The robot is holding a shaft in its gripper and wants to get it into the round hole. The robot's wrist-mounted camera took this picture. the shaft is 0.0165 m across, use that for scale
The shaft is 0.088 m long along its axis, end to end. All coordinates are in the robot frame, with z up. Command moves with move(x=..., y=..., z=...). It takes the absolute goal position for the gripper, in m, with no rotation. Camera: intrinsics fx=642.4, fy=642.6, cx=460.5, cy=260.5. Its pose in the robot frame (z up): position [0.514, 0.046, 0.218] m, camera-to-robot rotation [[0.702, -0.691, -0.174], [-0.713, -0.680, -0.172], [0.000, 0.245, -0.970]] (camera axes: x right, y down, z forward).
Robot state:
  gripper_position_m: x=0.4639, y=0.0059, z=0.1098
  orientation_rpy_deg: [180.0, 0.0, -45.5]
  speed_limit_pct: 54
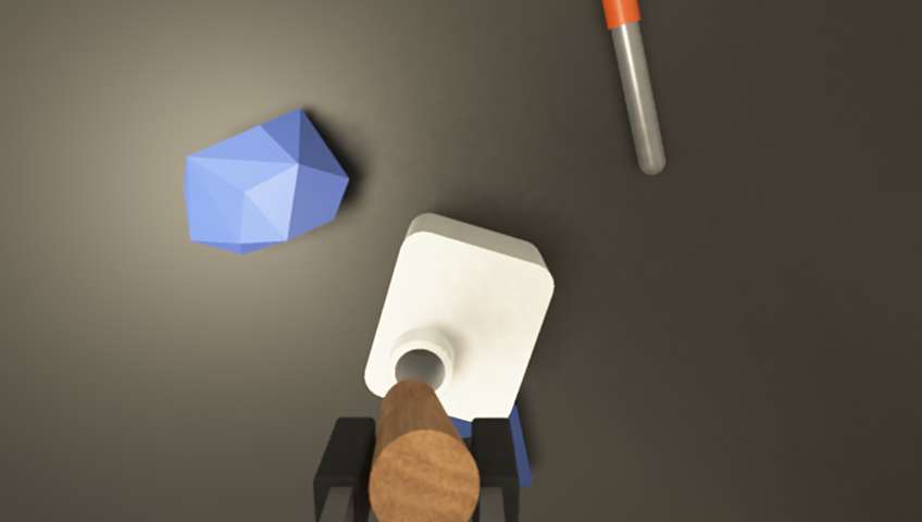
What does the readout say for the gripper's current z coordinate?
0.1098 m
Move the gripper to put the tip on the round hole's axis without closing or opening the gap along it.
move(x=0.4630, y=0.0039, z=0.1098)
